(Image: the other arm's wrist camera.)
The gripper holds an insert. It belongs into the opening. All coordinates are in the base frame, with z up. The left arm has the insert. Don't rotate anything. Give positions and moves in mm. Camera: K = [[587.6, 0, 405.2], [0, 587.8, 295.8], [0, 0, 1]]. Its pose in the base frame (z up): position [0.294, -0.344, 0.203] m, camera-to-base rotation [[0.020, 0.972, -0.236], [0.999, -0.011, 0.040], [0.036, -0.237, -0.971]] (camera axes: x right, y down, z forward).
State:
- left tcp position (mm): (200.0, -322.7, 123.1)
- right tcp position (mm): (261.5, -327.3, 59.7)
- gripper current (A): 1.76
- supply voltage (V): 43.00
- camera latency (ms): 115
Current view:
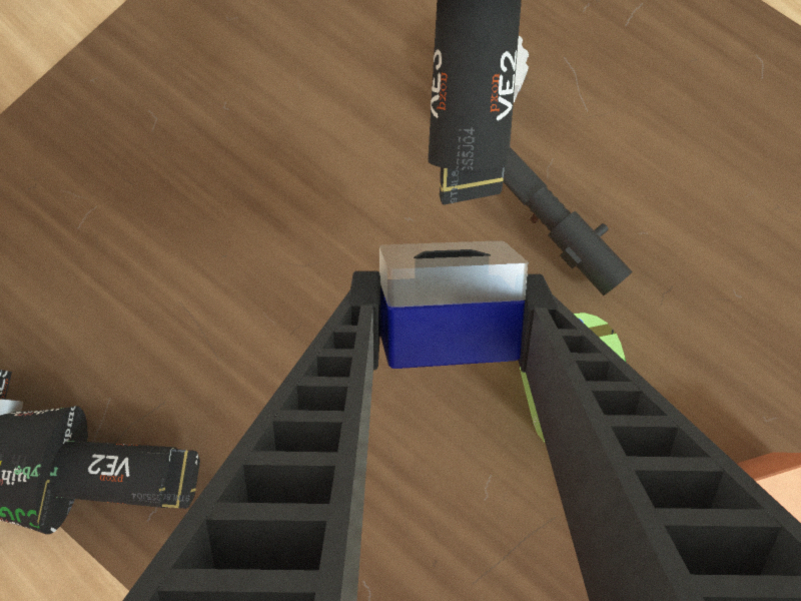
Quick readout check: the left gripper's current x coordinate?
200.0
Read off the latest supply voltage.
43.00 V
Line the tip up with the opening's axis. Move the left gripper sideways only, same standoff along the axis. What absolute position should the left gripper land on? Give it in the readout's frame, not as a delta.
(197.5, -325.1, 119.5)
